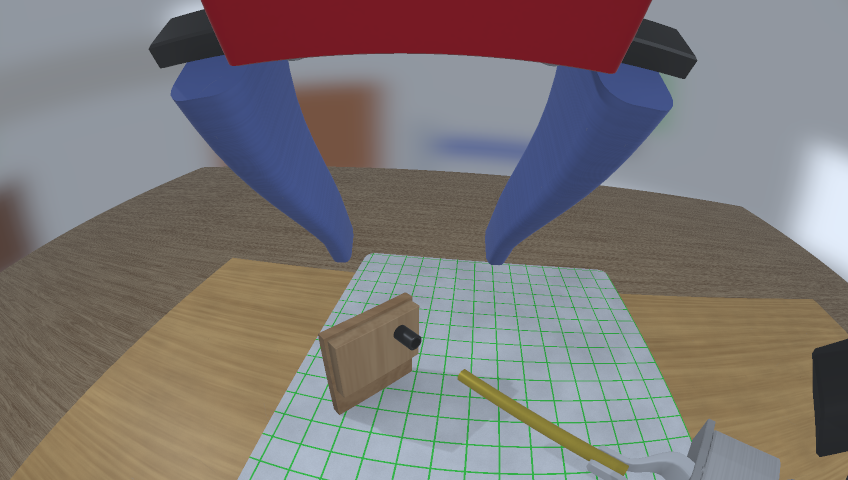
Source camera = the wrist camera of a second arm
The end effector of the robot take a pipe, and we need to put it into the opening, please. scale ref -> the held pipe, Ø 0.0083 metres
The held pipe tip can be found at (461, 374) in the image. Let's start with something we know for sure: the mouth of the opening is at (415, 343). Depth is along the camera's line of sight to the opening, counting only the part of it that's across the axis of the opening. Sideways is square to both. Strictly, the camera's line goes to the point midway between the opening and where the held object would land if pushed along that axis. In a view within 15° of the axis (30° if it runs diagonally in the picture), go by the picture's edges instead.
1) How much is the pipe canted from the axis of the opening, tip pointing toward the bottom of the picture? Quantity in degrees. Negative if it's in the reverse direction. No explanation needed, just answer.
0
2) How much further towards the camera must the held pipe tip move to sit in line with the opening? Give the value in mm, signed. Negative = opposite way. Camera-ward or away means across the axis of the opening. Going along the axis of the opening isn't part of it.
0.0
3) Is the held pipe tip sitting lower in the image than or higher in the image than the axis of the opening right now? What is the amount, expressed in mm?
0.0 mm
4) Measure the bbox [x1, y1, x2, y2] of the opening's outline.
[411, 337, 420, 348]
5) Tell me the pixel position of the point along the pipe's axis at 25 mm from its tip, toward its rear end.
(493, 395)
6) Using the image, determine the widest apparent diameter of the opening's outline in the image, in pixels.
12
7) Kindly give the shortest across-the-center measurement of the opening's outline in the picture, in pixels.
7
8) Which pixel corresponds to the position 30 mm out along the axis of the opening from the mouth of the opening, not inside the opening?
(447, 365)
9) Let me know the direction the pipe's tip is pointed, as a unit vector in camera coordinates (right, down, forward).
[-0.70, -0.31, 0.65]
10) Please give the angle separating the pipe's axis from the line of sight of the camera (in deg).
66
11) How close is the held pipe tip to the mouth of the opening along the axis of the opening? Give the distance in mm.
41.8 mm
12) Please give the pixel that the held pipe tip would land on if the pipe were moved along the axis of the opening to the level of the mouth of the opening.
(415, 343)
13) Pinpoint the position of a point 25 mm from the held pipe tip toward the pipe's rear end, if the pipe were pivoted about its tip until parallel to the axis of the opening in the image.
(493, 395)
